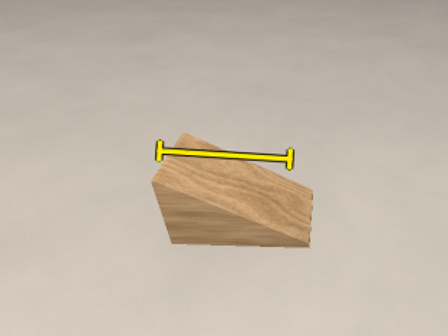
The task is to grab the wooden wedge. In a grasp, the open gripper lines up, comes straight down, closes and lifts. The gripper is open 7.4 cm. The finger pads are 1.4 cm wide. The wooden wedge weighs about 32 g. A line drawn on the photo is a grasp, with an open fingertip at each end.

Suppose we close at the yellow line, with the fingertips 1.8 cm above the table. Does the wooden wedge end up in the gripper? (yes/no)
no
